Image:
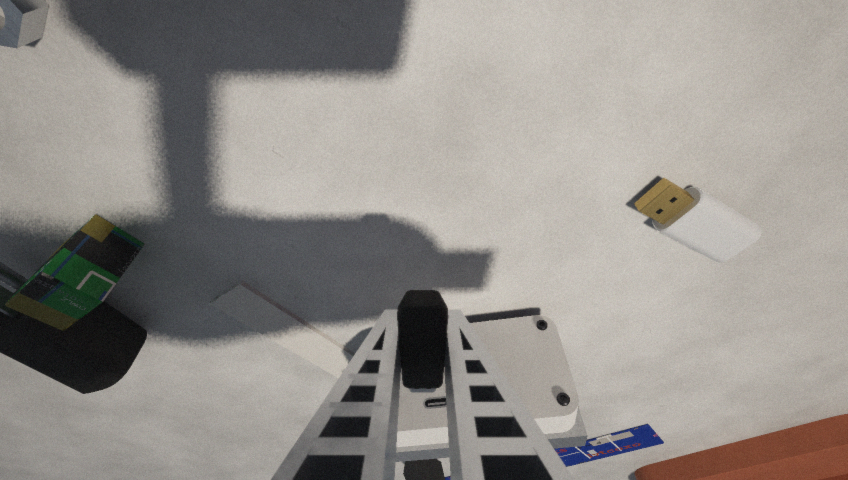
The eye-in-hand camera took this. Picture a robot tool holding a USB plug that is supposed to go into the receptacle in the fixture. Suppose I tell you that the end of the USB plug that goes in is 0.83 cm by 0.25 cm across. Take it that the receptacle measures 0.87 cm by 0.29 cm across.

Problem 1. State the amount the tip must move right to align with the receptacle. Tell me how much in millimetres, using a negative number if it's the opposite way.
2.8

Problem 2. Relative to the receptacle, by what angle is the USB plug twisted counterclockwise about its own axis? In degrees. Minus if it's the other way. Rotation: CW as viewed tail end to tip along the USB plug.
-1

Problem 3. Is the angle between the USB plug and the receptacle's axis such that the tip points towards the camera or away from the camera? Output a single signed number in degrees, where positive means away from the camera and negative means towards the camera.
7

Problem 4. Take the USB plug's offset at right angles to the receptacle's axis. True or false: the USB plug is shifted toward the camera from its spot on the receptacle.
True

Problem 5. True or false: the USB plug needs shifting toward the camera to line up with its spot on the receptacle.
False

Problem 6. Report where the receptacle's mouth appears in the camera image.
[436, 402]

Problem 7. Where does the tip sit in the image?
[422, 388]

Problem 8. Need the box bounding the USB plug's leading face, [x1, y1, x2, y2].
[409, 384, 435, 392]

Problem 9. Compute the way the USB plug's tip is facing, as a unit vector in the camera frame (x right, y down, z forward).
[0.00, 0.70, 0.72]

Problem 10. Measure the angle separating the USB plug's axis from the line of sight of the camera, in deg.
23

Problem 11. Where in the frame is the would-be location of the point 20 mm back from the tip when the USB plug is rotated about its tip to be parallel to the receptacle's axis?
[409, 354]

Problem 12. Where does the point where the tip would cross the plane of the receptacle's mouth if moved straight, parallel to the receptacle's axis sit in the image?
[436, 426]

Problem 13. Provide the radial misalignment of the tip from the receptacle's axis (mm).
8.5
